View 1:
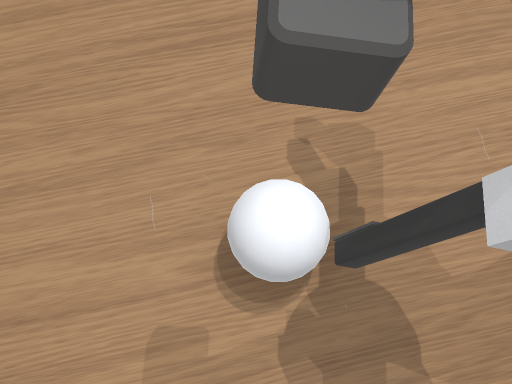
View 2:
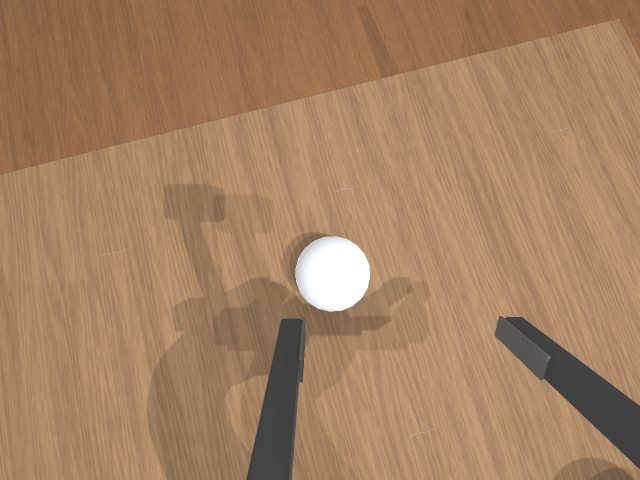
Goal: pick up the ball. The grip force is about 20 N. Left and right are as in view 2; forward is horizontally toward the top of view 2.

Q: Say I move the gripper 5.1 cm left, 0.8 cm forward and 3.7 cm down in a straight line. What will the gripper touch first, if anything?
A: Nothing
